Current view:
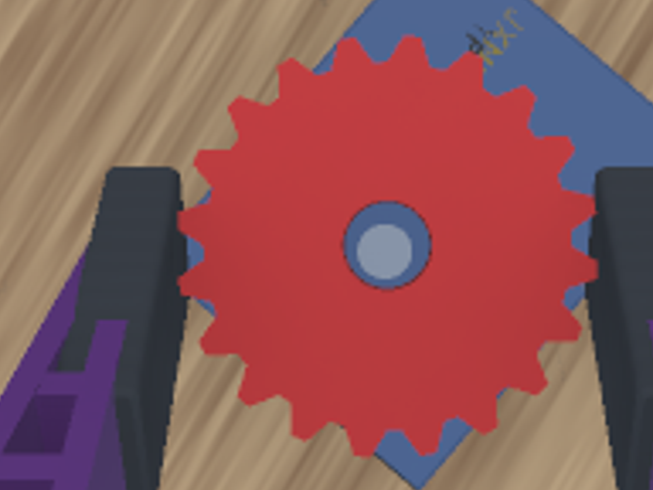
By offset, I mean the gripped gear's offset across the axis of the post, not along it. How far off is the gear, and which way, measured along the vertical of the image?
0.9 mm toward the top

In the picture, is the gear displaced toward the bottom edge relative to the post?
No

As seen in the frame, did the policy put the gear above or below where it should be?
Above
